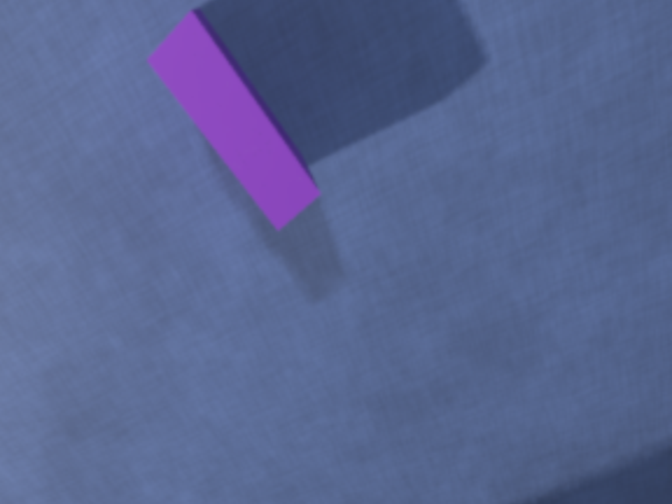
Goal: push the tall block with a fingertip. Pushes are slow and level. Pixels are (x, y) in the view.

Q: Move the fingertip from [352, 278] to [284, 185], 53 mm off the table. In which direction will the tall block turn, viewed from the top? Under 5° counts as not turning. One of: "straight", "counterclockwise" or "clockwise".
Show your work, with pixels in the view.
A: In the view, it goes mostly up.
The center of mass is at [237, 115]. Projected to the push's height, it's at [237, 122].
The push's line passes through the center of mass.
Pushing up, through the center of mass, slides it with almost no turn.
Answer: straight
